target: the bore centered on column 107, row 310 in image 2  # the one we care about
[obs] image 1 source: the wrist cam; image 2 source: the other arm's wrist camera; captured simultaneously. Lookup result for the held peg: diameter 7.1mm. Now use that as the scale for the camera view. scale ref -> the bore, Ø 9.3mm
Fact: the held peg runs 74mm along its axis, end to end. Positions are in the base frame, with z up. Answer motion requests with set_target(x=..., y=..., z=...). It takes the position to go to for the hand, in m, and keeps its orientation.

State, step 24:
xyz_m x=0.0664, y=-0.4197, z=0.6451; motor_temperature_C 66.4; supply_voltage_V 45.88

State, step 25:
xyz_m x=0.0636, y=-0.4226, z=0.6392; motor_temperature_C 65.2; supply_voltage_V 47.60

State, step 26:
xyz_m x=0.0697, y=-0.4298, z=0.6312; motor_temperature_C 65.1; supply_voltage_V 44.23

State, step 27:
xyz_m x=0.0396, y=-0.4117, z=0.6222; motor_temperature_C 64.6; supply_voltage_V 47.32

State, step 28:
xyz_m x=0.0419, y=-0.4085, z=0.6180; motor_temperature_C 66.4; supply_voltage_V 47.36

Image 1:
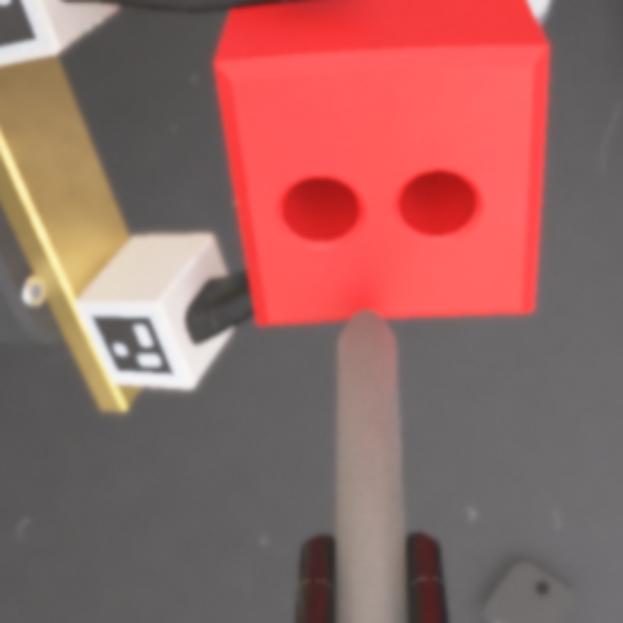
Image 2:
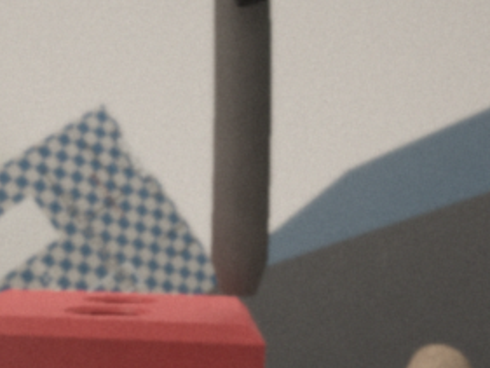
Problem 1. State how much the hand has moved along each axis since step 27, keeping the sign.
x=0.0023, y=0.0032, z=-0.0042
